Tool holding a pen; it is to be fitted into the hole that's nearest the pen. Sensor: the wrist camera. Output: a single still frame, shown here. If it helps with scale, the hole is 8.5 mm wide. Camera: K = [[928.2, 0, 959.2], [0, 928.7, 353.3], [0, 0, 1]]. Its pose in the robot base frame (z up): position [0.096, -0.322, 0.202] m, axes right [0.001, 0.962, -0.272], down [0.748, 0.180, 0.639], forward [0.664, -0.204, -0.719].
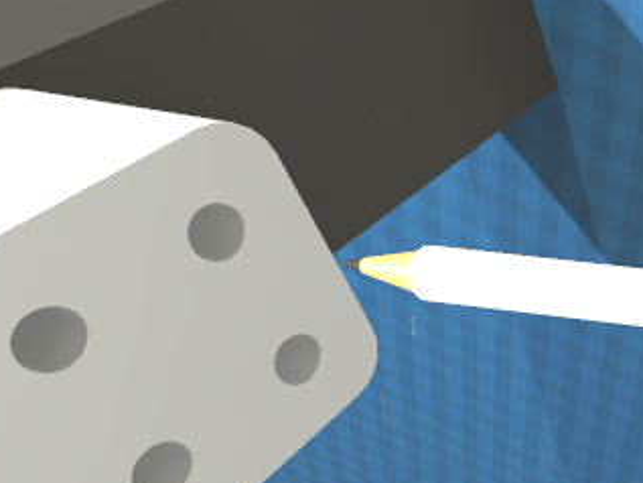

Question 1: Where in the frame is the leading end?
(344, 263)

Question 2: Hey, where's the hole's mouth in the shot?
(218, 232)

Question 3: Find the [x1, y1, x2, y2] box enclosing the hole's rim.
[187, 203, 246, 261]

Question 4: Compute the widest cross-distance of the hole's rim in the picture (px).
59 px

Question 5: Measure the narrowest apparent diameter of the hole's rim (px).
58 px

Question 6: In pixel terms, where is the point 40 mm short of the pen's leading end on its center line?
(611, 294)

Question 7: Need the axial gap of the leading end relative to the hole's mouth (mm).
22 mm

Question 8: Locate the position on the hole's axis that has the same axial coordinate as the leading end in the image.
(341, 256)

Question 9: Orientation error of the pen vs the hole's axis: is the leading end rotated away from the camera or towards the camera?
towards

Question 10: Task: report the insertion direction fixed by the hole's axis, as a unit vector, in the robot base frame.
[0.00, -1.00, 0.00]

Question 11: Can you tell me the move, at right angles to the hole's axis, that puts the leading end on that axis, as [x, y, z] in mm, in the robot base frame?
[-1.1, 0.0, -0.1]

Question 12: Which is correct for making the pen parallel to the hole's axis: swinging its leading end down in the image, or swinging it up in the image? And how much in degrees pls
up, 4°

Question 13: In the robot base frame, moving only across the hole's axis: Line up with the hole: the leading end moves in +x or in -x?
-x
